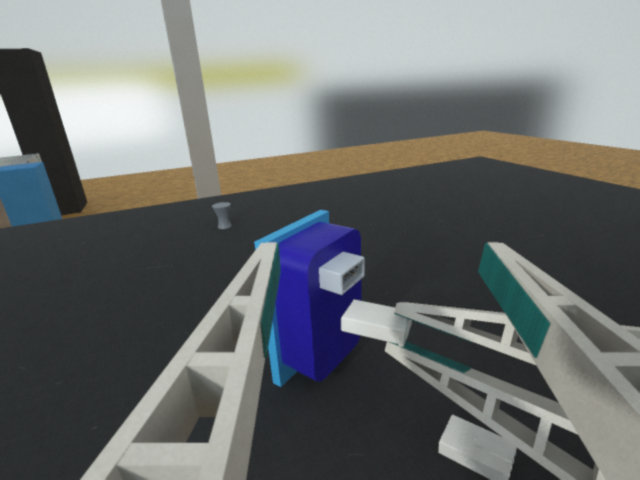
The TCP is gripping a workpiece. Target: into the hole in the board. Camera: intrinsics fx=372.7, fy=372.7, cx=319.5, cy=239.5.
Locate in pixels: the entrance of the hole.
[353, 275]
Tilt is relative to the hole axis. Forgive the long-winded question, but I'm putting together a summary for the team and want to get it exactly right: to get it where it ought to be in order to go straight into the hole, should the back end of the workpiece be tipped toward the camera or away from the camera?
Toward
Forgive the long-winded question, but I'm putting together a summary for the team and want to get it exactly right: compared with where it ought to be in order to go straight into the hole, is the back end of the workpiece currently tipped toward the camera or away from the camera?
Away
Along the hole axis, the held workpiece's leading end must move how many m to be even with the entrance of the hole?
0.0023 m
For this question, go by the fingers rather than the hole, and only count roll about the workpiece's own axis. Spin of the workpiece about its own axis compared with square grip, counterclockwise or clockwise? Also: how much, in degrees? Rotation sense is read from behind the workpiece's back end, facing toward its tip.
22° counterclockwise
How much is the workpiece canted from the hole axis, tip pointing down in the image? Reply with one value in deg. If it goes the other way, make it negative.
7
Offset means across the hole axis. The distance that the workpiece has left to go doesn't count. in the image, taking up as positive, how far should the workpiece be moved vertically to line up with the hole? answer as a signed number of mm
+18.6 mm
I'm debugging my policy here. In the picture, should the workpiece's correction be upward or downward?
Upward
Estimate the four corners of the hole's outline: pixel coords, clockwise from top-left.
[342, 276], [363, 260], [363, 274], [343, 291]
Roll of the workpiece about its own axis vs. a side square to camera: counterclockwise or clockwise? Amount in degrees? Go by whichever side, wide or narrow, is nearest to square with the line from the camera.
33° counterclockwise
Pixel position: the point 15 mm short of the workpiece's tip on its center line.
[378, 321]
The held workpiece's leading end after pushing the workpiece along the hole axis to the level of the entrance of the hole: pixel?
[343, 313]
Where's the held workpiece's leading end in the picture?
[347, 314]
